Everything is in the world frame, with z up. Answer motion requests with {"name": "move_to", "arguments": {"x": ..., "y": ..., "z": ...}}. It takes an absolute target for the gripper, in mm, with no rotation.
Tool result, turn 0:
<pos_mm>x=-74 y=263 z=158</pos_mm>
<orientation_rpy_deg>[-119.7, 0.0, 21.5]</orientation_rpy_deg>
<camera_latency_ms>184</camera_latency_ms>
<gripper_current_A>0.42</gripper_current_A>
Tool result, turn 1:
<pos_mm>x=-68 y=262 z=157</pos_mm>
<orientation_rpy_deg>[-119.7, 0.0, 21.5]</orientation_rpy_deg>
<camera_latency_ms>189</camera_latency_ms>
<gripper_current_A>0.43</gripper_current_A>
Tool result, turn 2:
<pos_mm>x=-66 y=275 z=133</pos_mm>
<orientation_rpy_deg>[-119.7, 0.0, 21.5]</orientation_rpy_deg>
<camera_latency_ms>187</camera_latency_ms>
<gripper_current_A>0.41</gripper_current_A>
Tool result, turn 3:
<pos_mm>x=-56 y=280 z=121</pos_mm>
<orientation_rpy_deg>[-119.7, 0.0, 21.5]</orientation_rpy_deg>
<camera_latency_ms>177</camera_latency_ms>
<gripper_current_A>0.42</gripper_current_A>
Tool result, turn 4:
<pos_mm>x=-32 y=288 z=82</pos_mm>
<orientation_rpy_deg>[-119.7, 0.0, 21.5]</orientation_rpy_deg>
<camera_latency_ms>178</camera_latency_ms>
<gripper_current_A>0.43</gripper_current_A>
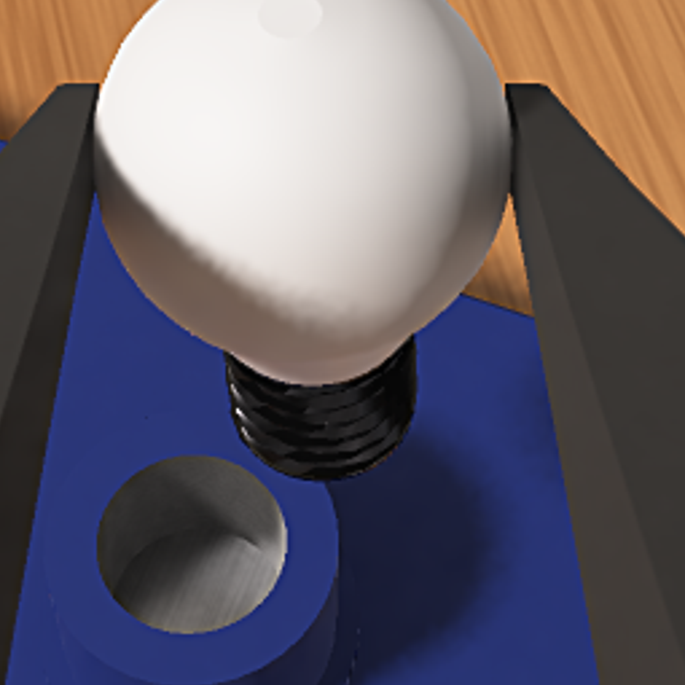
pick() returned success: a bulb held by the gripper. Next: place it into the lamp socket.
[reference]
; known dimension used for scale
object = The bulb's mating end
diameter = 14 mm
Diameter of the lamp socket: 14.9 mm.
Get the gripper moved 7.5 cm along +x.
{"name": "move_to", "arguments": {"x": 43, "y": 288, "z": 82}}
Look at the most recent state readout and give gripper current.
0.43 A
